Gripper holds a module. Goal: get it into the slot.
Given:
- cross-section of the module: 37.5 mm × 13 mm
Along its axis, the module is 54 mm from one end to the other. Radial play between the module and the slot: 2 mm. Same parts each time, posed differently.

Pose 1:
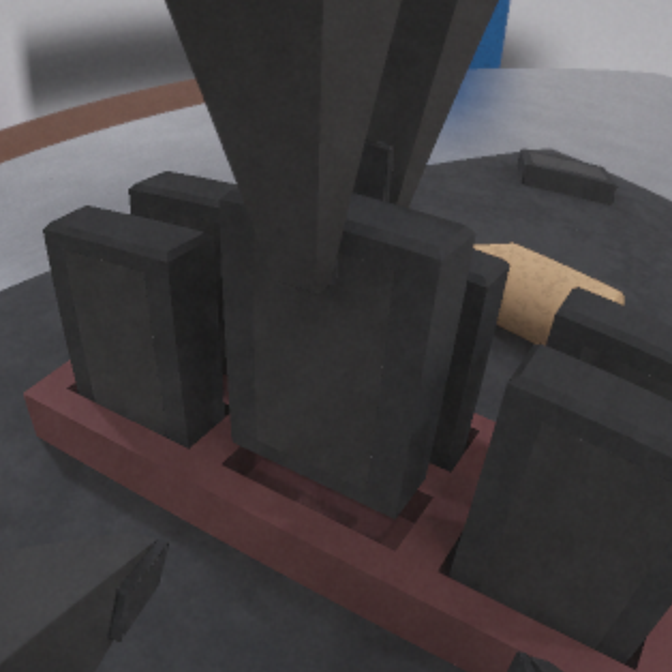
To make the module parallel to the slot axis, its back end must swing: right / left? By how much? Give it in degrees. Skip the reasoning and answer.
0°
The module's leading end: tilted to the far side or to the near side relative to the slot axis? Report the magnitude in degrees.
0°
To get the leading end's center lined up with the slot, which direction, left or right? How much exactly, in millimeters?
0.0 mm
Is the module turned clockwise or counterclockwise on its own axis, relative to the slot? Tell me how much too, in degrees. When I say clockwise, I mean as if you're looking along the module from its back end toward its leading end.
0°
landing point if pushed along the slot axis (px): (325, 480)

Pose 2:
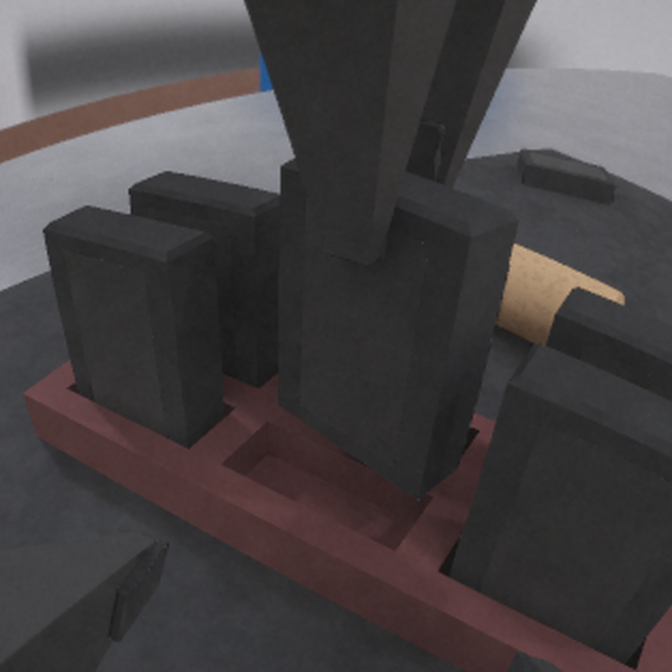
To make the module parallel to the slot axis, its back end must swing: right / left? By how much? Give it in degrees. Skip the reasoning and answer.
0°
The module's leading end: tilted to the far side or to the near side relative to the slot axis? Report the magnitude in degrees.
0°
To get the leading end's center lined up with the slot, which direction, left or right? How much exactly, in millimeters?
left, 7.2 mm
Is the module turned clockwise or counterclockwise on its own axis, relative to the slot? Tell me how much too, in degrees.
clockwise, 13°
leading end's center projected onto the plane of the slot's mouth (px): (361, 466)

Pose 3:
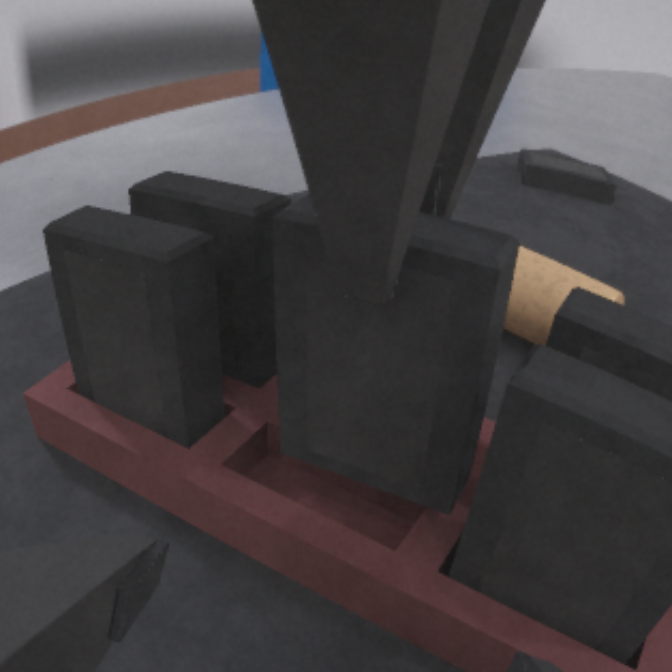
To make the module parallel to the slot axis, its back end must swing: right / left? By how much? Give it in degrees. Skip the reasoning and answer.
right, 2°
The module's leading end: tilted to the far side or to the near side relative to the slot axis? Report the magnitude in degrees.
near side, 1°
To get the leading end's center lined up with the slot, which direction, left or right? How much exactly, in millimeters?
left, 9.8 mm
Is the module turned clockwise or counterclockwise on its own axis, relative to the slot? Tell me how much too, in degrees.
counterclockwise, 4°
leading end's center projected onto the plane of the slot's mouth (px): (374, 472)

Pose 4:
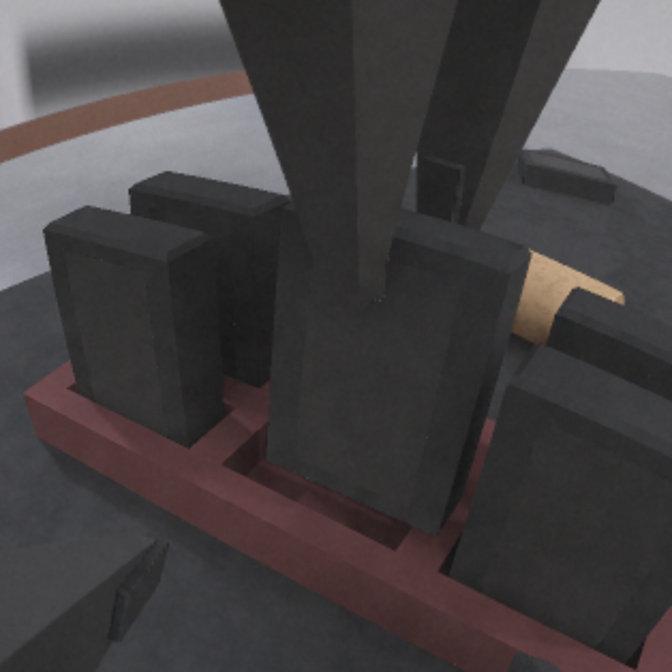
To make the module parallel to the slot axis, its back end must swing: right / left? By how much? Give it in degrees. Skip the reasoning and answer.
left, 2°
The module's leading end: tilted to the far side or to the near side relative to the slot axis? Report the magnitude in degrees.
near side, 5°
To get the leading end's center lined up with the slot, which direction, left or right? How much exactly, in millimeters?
left, 7.5 mm
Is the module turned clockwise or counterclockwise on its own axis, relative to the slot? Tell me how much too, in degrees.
counterclockwise, 2°
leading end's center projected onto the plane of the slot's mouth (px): (361, 492)

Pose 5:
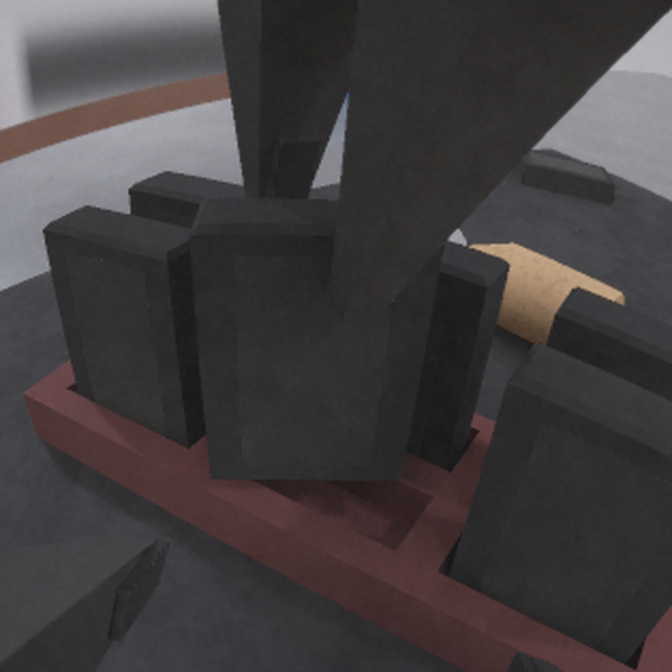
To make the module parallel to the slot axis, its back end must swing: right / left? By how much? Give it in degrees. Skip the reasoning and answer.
0°
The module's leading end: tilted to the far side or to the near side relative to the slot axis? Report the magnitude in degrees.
far side, 1°
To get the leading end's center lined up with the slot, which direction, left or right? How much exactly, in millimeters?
right, 4.3 mm
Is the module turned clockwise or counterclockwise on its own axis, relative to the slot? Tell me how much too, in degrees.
counterclockwise, 34°
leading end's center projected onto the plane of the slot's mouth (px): (305, 469)

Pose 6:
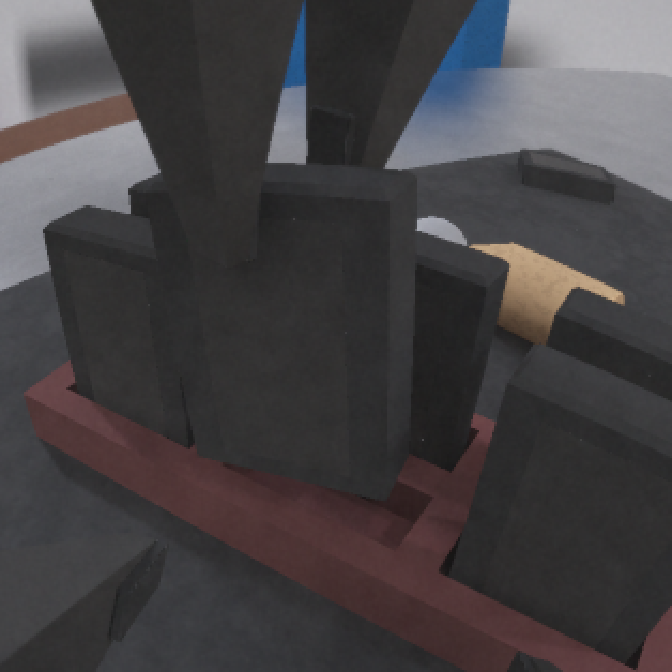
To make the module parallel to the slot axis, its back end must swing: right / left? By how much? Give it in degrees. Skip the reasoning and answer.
right, 5°
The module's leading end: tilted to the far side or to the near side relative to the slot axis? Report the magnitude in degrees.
near side, 3°
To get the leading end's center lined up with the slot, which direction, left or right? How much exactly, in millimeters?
right, 4.8 mm
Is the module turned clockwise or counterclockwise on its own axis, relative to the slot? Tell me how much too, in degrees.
counterclockwise, 9°
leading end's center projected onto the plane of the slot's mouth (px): (300, 499)

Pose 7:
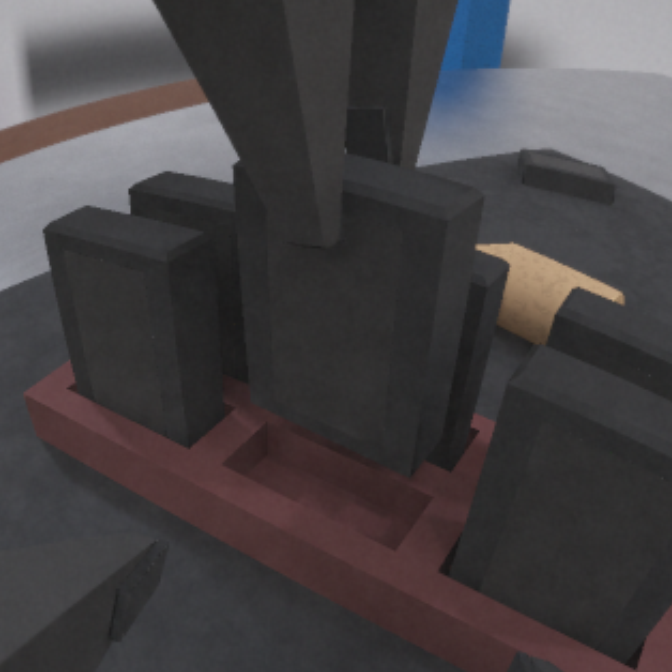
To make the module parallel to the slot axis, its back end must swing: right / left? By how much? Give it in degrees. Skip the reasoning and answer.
right, 2°
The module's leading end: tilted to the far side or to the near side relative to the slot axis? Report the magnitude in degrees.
far side, 3°
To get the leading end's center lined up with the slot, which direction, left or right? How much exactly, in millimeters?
left, 2.8 mm
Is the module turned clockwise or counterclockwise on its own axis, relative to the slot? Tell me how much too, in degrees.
clockwise, 2°
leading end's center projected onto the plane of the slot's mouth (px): (341, 457)

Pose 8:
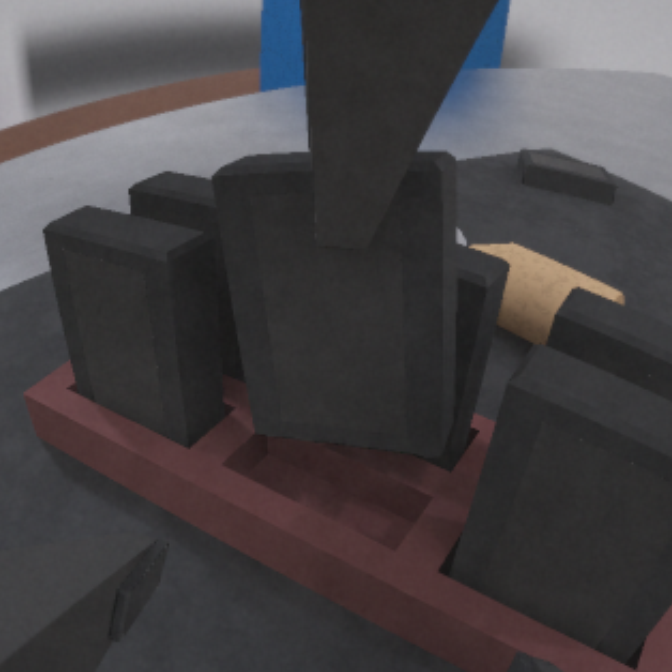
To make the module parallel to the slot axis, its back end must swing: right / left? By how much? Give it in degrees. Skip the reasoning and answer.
right, 8°
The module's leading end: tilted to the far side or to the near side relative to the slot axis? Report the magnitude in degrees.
near side, 7°
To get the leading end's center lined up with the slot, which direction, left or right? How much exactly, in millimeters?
left, 5.0 mm
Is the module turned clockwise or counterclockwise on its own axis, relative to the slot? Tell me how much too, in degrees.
counterclockwise, 13°
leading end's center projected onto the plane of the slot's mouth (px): (350, 467)
